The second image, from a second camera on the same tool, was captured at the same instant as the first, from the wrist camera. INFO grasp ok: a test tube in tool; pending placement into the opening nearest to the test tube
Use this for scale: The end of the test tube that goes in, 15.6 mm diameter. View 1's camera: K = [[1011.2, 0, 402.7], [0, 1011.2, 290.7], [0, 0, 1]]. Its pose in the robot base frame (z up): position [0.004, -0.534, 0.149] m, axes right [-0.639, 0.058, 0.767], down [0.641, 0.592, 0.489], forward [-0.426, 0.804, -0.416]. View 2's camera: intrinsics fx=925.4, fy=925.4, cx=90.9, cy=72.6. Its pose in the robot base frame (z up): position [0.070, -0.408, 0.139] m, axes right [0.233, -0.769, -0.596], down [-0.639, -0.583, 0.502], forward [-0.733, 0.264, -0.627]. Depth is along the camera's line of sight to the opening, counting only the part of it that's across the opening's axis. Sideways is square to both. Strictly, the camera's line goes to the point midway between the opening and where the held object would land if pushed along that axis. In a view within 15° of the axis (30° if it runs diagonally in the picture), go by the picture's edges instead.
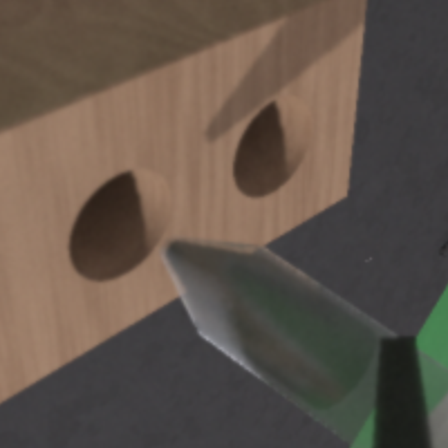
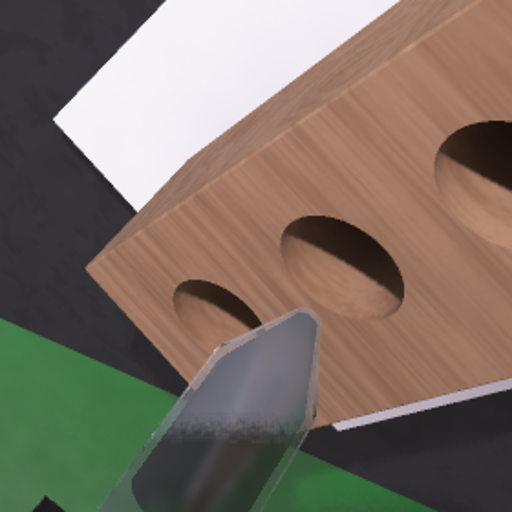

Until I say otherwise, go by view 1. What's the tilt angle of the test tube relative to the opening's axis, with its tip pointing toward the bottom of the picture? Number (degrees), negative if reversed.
0
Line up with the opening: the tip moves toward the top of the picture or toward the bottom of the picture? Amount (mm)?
1.6 mm down
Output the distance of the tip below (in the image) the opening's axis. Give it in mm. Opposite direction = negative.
-1.6
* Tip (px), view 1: (170, 247)
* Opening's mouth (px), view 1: (122, 226)
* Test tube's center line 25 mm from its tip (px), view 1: (289, 330)
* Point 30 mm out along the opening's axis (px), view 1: (260, 324)
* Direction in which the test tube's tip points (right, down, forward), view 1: [-0.77, -0.49, 0.42]
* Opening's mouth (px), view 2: (339, 269)
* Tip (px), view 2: (308, 317)
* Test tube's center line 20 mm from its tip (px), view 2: (240, 420)
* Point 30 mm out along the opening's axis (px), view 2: (239, 417)
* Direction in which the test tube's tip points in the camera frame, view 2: [0.59, -0.50, 0.63]
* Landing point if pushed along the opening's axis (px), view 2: (337, 275)
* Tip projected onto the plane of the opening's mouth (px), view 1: (129, 218)
